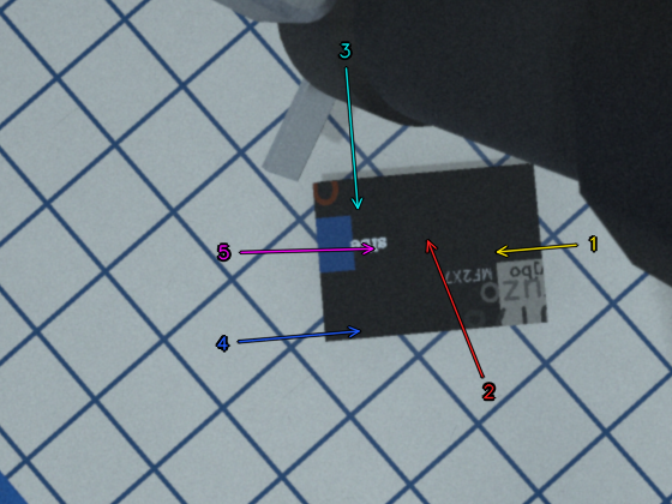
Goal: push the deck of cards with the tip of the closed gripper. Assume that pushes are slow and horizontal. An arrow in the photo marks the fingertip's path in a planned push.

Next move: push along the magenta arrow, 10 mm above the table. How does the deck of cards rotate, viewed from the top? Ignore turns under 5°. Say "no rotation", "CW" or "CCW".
no rotation
